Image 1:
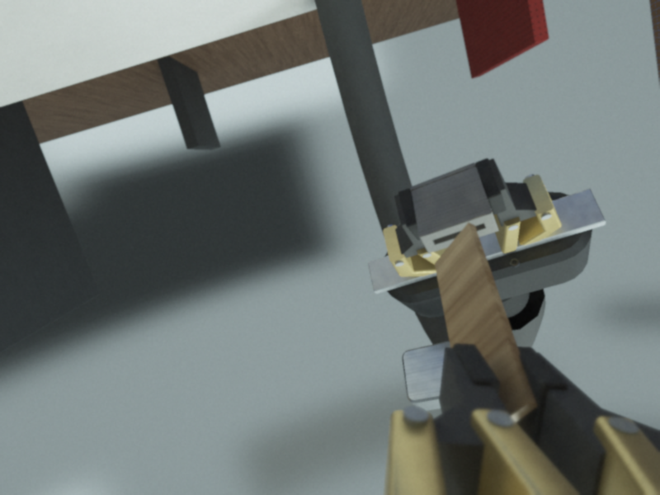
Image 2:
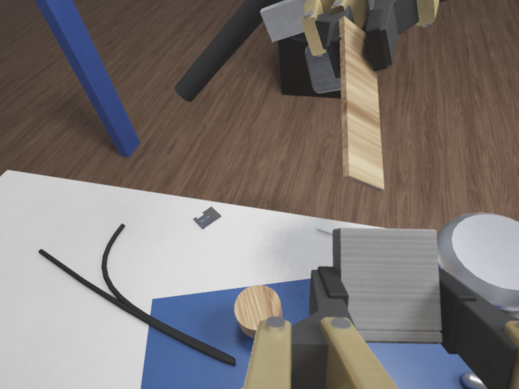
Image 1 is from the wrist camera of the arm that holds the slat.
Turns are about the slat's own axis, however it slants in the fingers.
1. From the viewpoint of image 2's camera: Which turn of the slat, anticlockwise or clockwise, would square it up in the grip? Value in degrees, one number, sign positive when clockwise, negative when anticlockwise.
24.2

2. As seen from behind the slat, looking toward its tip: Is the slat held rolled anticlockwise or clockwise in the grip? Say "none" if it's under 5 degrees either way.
Clockwise
